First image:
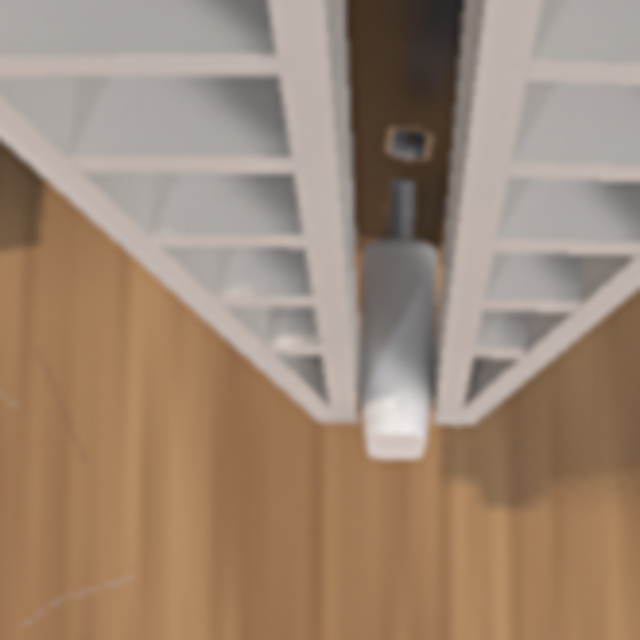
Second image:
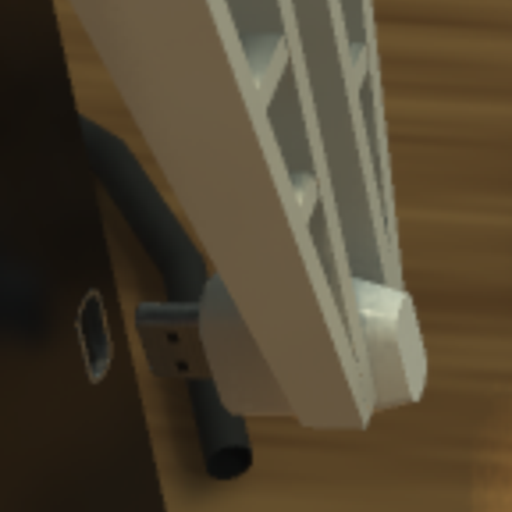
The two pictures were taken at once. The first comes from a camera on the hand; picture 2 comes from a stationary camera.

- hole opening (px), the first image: (409, 143)
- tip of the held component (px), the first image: (400, 193)
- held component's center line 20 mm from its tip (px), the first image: (396, 400)
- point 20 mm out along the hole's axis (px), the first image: (372, 346)
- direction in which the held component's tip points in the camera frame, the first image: [0.02, -0.99, 0.17]
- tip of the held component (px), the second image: (146, 339)
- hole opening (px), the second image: (94, 336)
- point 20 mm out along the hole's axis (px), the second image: (300, 379)
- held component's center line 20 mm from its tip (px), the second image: (363, 346)
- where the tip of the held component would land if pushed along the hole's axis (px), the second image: (93, 328)
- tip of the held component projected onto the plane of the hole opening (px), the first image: (410, 141)
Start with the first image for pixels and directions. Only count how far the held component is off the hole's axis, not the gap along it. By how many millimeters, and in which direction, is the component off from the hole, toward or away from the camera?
1 mm toward the camera
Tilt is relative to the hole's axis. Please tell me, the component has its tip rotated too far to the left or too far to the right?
Too far to the left.
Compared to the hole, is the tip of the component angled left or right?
Left.
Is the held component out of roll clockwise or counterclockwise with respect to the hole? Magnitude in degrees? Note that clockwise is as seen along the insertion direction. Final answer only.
counterclockwise, 2°
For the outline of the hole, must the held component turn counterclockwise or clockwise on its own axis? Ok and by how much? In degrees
clockwise, 2°
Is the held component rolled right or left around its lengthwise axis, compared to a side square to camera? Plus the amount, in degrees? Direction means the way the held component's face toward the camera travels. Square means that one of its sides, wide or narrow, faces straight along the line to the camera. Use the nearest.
0°
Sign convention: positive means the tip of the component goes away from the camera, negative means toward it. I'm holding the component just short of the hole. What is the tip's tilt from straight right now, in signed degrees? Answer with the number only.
5
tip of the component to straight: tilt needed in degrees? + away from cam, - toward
-5°
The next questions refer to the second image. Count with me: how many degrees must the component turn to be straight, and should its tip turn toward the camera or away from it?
2 degrees, away from the camera.
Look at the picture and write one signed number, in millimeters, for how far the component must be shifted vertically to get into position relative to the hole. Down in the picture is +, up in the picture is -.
+1 mm
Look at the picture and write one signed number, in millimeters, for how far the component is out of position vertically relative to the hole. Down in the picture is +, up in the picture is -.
-1 mm
